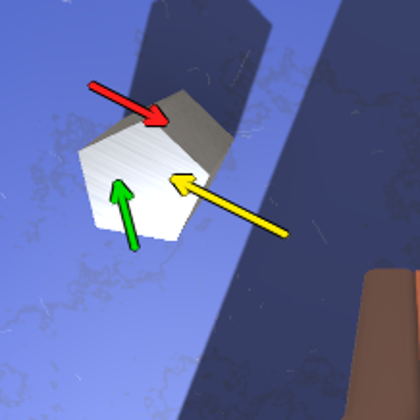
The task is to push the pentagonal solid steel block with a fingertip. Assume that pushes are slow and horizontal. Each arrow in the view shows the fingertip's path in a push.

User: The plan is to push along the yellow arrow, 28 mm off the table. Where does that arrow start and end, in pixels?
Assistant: From [285, 234] to [174, 178]

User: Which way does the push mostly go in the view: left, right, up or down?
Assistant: left

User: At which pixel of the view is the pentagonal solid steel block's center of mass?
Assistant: [160, 163]

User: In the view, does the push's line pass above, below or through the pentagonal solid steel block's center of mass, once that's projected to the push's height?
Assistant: Through it

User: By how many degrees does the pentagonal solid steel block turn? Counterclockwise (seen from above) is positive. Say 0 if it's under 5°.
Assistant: 0
